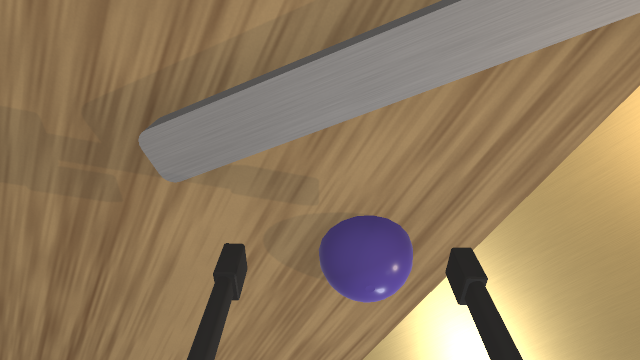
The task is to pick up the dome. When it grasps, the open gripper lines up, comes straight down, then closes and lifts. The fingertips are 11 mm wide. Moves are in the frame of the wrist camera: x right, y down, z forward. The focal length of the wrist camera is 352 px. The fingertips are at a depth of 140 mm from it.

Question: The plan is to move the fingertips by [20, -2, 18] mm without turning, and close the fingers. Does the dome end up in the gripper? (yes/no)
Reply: no
